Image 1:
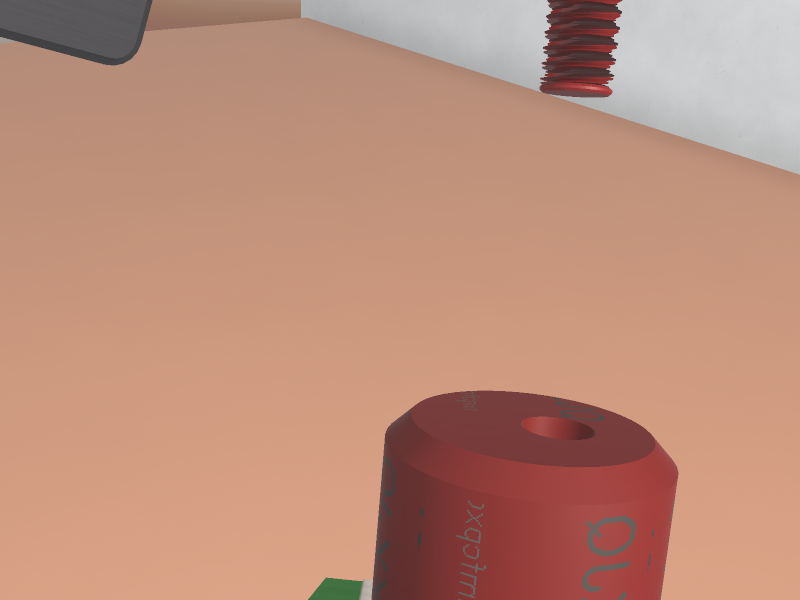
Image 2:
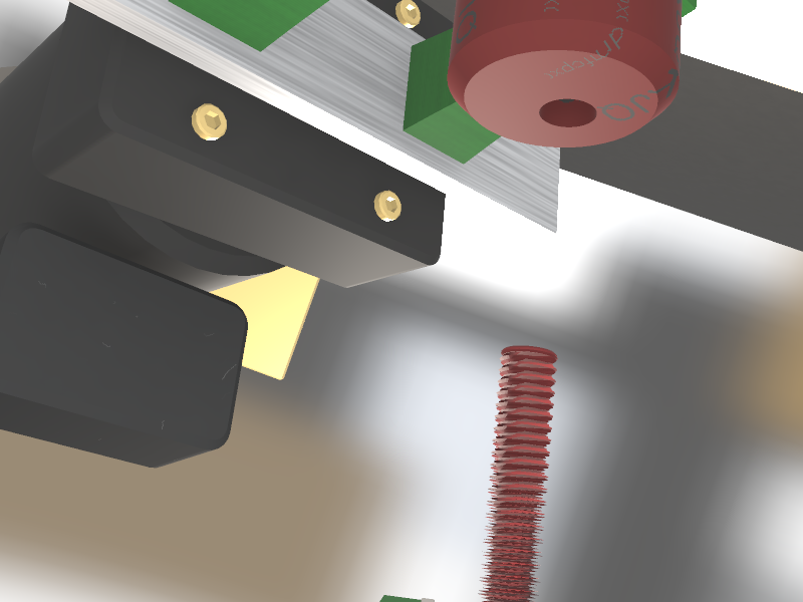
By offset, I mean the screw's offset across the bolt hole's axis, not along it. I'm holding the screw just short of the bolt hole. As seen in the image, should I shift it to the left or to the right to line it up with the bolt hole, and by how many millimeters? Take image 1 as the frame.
To the right, 2 mm

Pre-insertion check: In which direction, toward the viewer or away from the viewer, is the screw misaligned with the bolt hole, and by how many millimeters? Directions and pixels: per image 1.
Toward the viewer, 1 mm

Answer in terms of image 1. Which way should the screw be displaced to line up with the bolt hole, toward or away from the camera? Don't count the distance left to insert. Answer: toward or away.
away

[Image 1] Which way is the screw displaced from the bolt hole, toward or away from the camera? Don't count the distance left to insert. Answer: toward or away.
toward
